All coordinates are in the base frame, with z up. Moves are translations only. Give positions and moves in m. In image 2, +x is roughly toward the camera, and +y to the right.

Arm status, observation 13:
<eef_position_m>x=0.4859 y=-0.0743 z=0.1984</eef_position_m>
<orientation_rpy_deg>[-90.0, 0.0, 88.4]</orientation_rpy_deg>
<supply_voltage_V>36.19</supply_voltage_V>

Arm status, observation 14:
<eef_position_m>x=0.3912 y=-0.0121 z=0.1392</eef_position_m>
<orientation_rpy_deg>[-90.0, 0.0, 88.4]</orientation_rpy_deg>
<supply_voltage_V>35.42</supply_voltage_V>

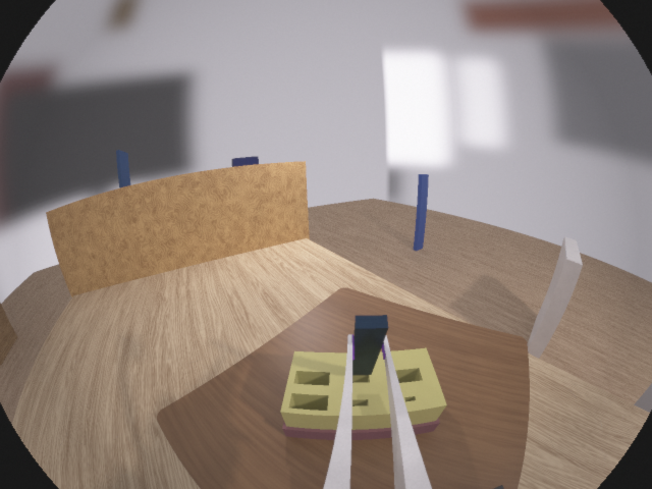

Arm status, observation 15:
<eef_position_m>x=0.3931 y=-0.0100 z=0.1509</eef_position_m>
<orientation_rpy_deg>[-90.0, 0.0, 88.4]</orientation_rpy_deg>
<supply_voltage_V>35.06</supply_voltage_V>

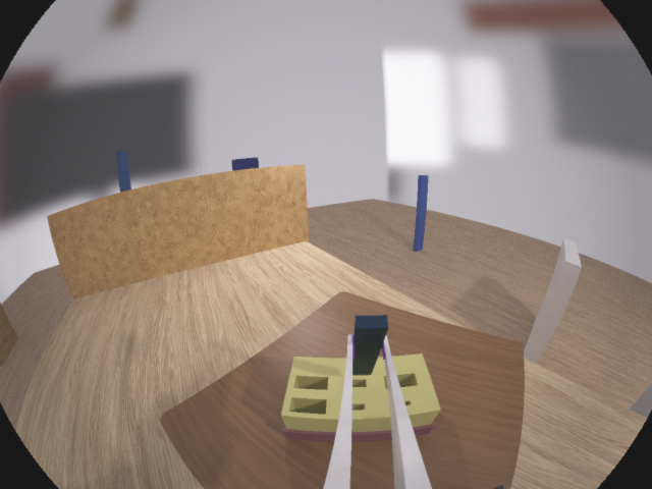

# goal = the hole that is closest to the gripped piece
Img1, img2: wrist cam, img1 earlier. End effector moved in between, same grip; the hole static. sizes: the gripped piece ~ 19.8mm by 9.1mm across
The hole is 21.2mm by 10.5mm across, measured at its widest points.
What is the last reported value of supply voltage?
35.06 V
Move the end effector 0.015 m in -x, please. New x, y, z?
x=0.3781 y=-0.0100 z=0.1509
